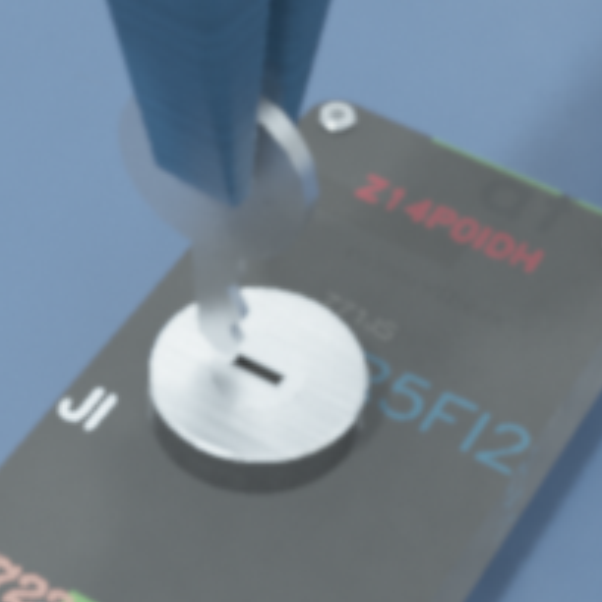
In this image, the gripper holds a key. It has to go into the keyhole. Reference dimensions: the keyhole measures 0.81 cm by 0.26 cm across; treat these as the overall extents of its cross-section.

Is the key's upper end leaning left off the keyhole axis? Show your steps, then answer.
Bottom at (225, 349)
20 mm back along its center line: (220, 247)
If it were straight, that would be at (230, 253)
The difference has a component of 10.5 px left
At about 7.56 px/mm, that's 10.5 / 7.56 = 1.4 mm
Its upper end leans asin(1.4 / 20) = 4° that way, so its bottom points right
=> yes
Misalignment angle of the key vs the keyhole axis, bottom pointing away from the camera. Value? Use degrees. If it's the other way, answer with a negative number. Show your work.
If it were straight, the key would be seen about 39° from end-on
It's seen about 42° from end-on
Its upper end leans 42 - 39 = 3° farther from the camera, so its bottom points closer to the camera
=> -3
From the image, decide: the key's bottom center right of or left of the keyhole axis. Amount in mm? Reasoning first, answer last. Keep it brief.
Bottom at (225, 349), keyhole at (257, 370)
Gap along the axis ≈ 3.2 mm
Pushed straight in, it lands at (225, 363)
Its miss has a component of 33.1 px left
Scale that way ≈ 7.03 px/mm
Offset = 33.1 / 7.03 = 4.7 mm
=> left, 4.7 mm
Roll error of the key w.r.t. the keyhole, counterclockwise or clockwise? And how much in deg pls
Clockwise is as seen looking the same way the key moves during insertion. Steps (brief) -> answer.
Across its bottom, its midline runs from (218, 346) to (232, 351)
Matched to the keyhole, that would run from (219, 346) to (232, 352)
So it's rolled about 2° counterclockwise
=> counterclockwise, 2 degrees
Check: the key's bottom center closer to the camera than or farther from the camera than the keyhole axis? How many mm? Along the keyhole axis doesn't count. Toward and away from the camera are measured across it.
farther, 0.9 mm
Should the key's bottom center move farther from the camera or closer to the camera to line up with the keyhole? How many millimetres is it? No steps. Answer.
closer, 0.9 mm
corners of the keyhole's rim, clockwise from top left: (238, 352), (287, 376), (277, 388), (229, 364)
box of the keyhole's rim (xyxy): [229, 352, 287, 388]
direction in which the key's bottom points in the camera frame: [0.09, 0.63, 0.78]
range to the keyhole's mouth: 25.4 cm
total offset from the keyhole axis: 4.8 mm
